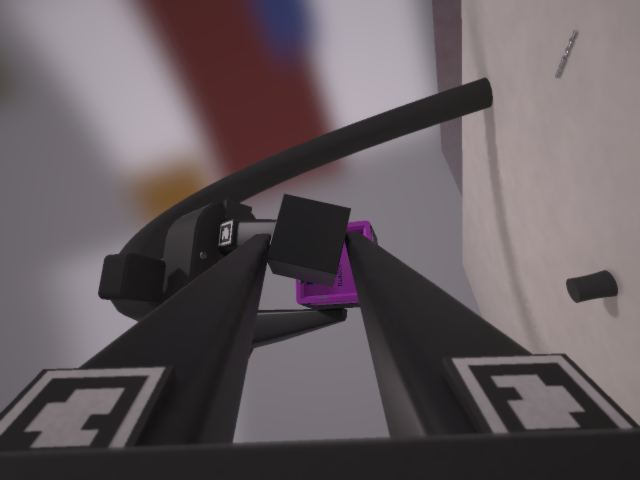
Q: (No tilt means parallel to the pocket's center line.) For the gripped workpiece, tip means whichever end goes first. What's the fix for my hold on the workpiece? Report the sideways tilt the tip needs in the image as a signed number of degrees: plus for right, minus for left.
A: 17°
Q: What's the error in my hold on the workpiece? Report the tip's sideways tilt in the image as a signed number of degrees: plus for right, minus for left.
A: -17°
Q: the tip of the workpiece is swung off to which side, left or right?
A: left
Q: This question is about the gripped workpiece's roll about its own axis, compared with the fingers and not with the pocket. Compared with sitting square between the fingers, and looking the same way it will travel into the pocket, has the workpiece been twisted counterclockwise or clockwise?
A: clockwise
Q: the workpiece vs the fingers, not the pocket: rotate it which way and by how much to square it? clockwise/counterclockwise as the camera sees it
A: counterclockwise, 14°
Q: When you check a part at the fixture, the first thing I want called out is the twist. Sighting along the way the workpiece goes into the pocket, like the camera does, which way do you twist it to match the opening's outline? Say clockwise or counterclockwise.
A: counterclockwise
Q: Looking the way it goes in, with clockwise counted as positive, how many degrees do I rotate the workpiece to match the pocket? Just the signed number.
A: -14
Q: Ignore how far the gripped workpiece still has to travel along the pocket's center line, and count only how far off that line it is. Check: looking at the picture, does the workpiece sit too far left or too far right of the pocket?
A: Too far left
